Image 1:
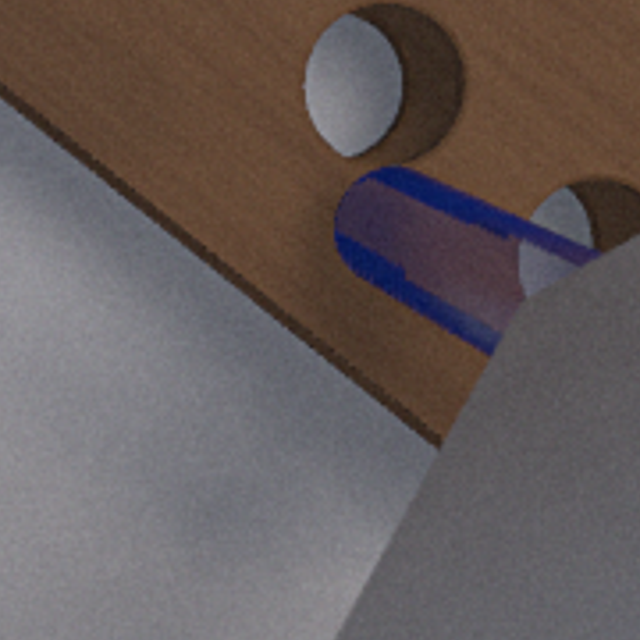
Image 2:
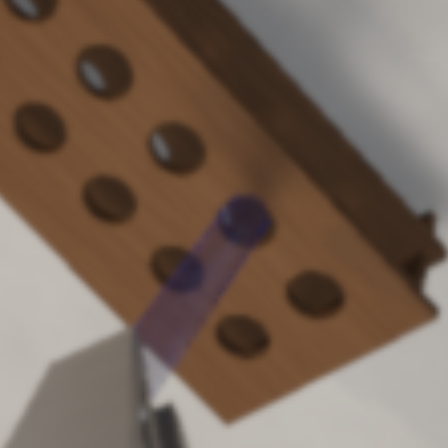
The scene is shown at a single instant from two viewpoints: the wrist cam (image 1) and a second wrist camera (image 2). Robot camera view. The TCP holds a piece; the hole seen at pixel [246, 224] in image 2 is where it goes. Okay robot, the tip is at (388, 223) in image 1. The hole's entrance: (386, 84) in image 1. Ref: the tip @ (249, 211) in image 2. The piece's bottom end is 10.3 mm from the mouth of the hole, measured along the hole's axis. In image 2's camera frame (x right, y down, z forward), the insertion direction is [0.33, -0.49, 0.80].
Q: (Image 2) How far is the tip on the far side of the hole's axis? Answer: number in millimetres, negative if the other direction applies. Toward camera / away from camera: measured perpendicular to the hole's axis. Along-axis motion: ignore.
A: -11

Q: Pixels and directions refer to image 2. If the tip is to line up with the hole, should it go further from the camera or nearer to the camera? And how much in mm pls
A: 11 mm further

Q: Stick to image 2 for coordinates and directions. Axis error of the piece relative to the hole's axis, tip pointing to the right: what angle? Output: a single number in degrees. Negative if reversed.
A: 5

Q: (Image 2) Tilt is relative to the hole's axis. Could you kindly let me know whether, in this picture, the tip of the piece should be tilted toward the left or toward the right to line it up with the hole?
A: The tip should be tilted toward the left.

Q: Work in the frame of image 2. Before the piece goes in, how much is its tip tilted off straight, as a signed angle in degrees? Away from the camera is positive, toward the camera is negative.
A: +5°
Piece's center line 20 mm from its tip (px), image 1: (464, 263)
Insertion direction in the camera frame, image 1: [-0.31, 0.11, 0.95]
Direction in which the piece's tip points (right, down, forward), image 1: [-0.38, 0.01, 0.93]
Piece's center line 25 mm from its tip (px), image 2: (208, 270)
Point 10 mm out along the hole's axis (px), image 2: (234, 250)
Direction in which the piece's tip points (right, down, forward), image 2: [0.39, -0.39, 0.83]
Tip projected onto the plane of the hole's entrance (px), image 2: (261, 185)
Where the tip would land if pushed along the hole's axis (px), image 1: (363, 218)

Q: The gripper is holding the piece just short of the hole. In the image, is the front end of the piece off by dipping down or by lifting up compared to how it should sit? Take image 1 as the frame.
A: up

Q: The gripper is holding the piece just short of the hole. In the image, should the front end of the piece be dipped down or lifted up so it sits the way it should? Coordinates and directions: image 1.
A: down
